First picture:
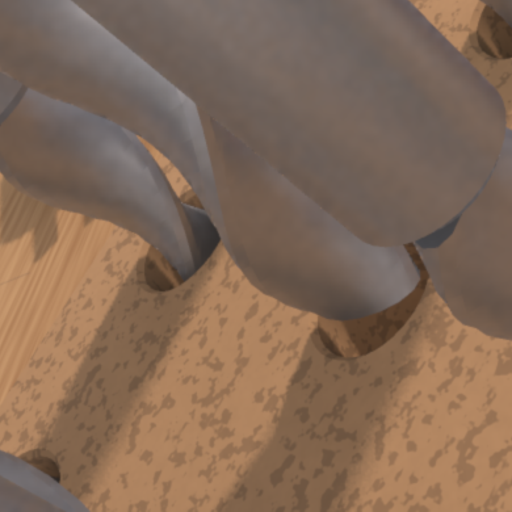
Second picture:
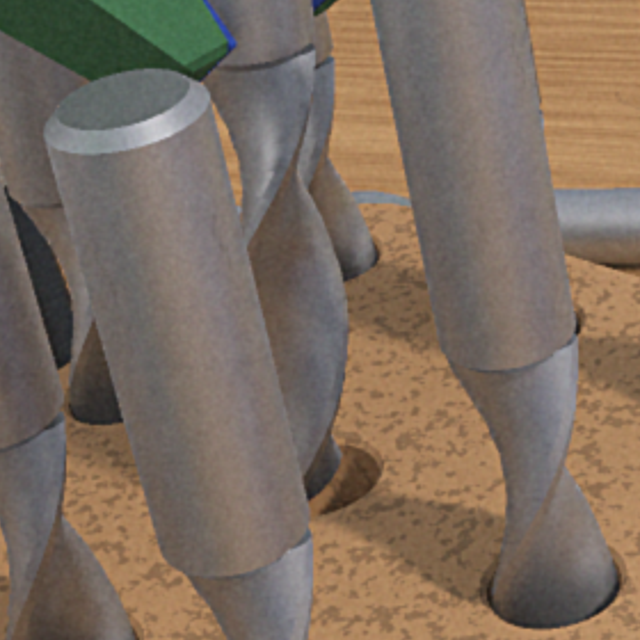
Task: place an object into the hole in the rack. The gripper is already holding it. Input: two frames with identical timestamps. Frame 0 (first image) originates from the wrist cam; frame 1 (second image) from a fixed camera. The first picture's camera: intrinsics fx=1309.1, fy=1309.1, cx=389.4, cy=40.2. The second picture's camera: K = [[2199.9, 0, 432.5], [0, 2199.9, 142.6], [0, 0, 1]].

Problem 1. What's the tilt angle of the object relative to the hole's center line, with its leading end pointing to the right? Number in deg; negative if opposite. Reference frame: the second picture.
-5

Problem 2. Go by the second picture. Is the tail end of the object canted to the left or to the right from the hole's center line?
right

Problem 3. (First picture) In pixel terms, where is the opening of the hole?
[368, 289]

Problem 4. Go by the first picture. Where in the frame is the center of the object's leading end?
[368, 292]

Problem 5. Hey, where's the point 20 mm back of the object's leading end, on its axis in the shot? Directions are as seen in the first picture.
[203, 145]

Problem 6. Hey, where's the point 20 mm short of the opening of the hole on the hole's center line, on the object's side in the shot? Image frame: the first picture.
[203, 157]

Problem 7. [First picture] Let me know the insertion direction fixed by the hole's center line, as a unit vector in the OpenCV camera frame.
[0.61, 0.59, 0.52]

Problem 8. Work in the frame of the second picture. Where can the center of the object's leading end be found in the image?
[308, 475]

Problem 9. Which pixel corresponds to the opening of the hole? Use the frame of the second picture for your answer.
[317, 475]

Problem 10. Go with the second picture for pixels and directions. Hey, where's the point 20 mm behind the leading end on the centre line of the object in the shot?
[284, 293]

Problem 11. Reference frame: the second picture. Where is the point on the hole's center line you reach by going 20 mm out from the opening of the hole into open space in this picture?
[275, 297]

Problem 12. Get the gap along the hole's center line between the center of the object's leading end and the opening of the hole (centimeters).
0.04 cm

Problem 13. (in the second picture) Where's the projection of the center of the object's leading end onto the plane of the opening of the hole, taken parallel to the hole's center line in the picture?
[309, 478]

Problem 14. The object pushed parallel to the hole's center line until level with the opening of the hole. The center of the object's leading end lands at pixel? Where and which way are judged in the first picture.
[371, 294]
